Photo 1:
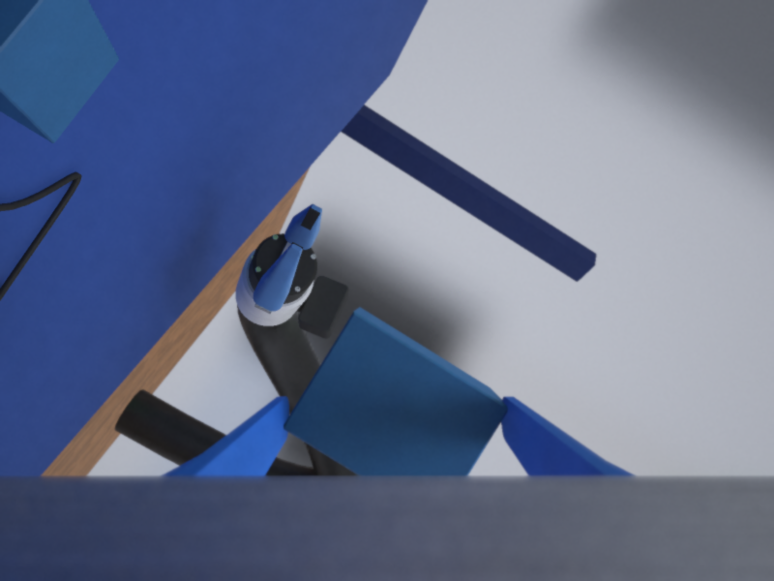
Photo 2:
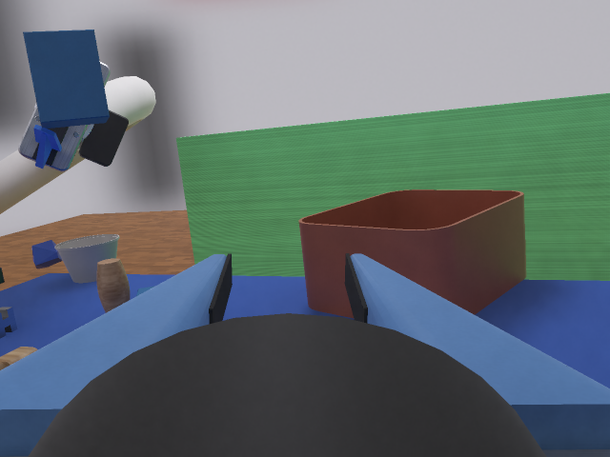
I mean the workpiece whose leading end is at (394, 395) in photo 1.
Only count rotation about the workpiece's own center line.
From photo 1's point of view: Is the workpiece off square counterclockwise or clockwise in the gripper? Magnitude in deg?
31.7 deg clockwise

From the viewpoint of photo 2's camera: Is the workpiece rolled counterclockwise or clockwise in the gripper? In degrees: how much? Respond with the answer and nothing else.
31.7 deg counterclockwise

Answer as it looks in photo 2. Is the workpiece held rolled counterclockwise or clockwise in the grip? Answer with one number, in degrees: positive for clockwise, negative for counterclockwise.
-31.7

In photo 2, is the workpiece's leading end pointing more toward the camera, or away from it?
toward
